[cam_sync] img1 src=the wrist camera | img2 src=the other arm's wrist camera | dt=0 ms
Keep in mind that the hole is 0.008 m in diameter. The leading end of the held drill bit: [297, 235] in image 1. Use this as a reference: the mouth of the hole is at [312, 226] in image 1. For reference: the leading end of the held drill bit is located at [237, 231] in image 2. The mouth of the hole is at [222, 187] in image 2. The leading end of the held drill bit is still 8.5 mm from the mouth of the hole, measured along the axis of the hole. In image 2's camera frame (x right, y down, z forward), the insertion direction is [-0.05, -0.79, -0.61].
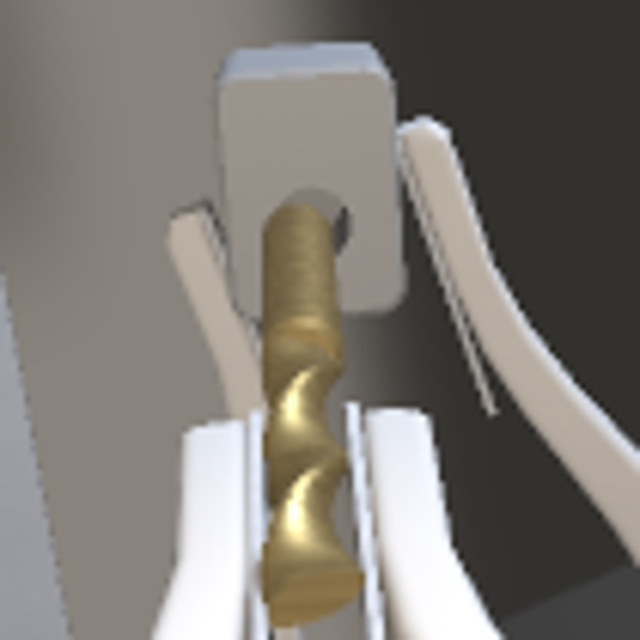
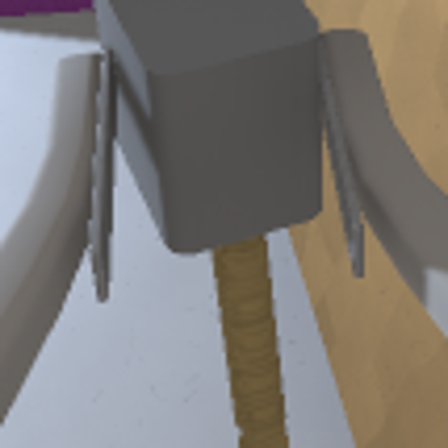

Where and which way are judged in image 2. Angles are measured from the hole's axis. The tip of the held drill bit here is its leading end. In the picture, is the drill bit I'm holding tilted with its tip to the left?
Yes
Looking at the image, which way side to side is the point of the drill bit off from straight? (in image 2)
Left
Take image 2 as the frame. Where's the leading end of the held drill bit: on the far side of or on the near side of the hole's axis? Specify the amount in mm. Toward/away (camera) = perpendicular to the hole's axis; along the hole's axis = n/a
1.2 mm to the far side
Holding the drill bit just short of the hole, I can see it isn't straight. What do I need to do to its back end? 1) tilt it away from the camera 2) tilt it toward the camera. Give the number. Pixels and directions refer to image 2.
1
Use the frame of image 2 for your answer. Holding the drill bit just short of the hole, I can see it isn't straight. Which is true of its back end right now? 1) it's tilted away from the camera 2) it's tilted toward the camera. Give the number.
2
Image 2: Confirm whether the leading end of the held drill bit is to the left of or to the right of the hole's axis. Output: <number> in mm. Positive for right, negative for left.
+1.3
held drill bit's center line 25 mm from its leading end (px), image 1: [301, 327]
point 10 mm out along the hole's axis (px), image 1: [314, 245]
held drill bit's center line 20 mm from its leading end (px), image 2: [252, 354]
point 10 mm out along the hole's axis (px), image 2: [227, 248]
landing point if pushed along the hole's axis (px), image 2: [233, 179]
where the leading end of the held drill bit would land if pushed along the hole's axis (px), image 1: [296, 219]
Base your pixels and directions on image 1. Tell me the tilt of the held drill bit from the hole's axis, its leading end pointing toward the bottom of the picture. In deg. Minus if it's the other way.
-7
